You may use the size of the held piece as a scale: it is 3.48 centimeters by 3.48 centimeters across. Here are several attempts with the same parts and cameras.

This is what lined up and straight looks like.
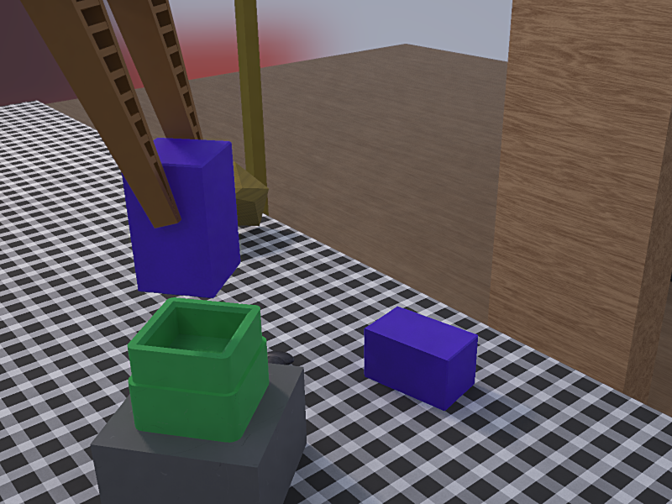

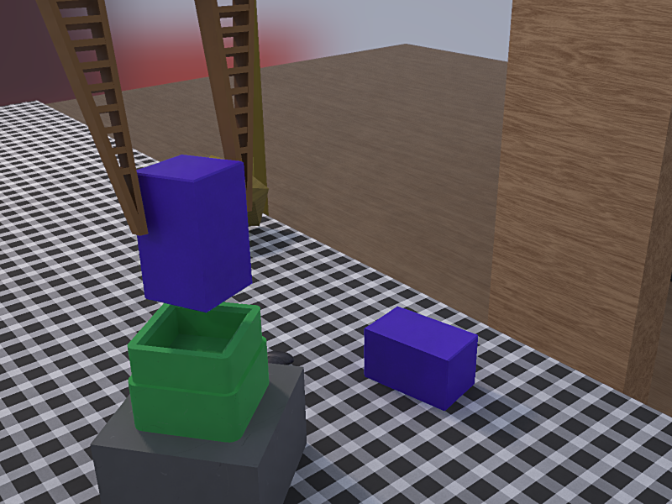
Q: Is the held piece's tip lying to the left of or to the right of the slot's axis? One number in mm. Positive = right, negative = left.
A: 3.1

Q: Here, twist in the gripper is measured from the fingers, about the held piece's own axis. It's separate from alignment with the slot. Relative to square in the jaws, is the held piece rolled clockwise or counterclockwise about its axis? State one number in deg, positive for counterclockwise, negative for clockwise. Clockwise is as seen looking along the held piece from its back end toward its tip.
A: 29

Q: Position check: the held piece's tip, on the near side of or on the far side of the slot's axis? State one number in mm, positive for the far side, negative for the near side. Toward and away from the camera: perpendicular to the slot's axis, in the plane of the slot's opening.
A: 4.1

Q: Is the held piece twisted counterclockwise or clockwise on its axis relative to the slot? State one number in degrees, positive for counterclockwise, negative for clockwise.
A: -16

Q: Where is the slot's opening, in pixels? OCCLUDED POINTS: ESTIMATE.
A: (196,325)

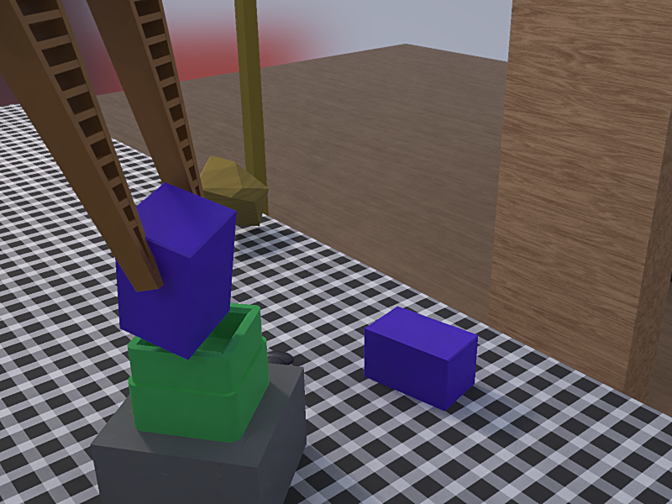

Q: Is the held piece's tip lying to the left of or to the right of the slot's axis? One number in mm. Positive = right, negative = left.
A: -8.7

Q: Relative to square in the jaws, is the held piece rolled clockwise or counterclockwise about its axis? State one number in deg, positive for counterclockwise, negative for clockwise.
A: -2

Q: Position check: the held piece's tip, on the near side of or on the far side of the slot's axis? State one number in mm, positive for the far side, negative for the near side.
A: -7.2

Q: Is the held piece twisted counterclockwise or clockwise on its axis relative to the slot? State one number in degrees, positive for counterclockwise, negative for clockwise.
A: -11

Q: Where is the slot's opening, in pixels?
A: (196,325)

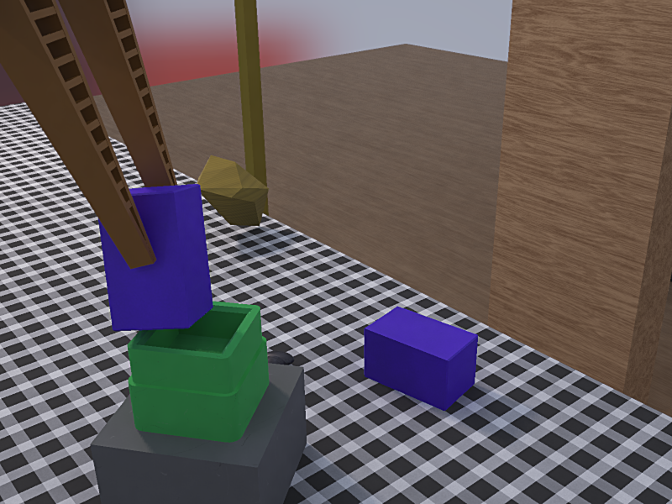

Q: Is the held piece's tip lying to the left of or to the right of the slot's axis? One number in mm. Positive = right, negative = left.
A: -13.6

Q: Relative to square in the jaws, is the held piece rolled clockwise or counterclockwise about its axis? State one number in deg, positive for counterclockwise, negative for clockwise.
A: 1

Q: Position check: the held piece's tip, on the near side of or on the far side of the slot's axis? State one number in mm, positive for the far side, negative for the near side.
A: -1.1

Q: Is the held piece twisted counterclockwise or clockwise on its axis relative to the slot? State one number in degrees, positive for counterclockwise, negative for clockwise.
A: 5

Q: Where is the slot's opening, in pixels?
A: (196,325)

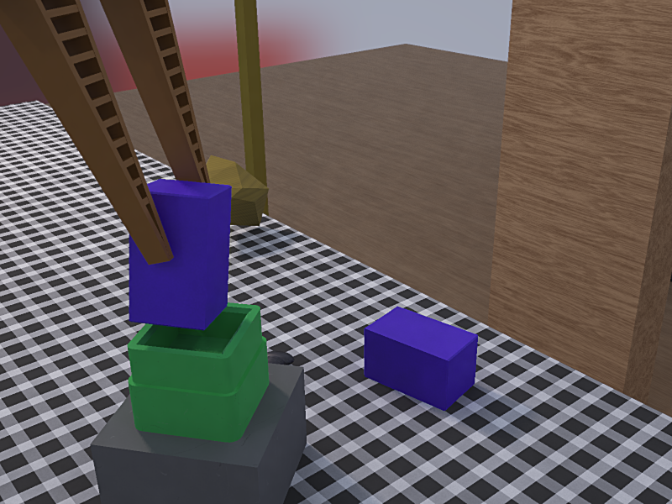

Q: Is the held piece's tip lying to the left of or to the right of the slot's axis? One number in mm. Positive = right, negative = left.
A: -6.8

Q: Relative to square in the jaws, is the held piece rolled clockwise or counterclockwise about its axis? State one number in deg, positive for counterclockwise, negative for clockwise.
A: 10

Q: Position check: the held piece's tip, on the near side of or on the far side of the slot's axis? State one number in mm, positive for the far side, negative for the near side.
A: 2.7

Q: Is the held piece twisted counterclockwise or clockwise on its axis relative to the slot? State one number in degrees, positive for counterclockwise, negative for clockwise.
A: 4

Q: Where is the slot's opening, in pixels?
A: (196,325)

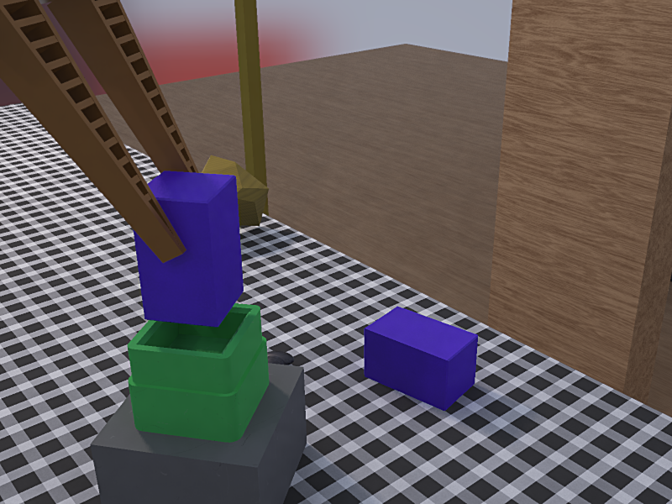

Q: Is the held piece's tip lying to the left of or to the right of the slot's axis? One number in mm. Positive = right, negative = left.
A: 0.7

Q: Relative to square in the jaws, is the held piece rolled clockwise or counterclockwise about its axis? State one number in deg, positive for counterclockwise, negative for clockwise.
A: 0

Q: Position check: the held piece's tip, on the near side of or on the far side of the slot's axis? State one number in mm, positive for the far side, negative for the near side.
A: 4.7

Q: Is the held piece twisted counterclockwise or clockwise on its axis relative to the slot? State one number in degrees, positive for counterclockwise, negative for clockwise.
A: 0

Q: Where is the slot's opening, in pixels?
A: (196,325)

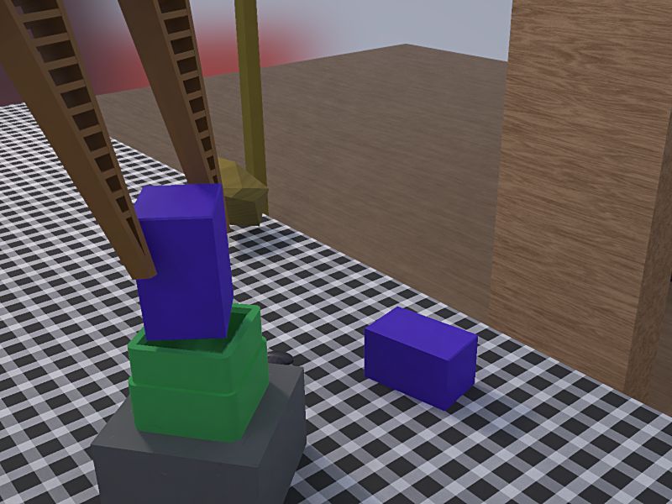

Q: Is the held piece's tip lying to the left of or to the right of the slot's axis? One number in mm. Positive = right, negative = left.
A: -1.5

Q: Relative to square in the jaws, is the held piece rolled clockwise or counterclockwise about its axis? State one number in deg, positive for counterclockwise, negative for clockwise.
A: 31

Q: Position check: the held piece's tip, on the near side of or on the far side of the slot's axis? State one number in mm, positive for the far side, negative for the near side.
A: -1.9

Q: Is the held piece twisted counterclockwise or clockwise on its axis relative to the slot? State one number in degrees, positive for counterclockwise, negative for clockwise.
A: 14

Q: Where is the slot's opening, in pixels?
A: (196,325)

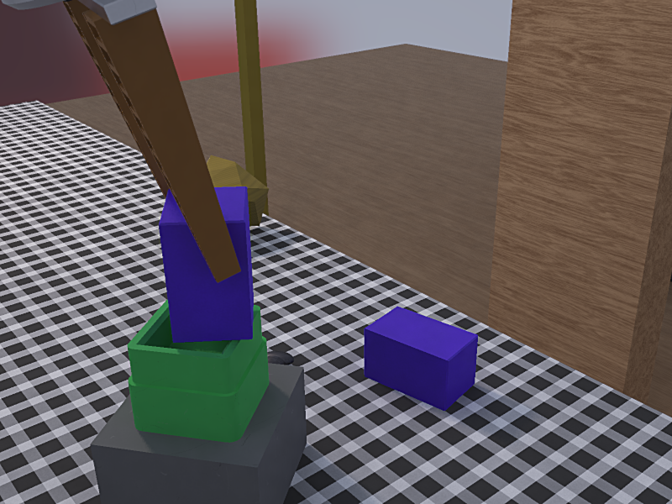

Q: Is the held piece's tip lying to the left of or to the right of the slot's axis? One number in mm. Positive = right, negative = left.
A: 8.8

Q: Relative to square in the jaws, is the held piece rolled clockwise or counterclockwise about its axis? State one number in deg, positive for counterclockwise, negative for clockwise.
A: -20

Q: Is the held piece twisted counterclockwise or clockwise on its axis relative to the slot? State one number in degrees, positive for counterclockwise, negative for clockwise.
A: 17

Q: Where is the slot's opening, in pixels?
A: (196,325)
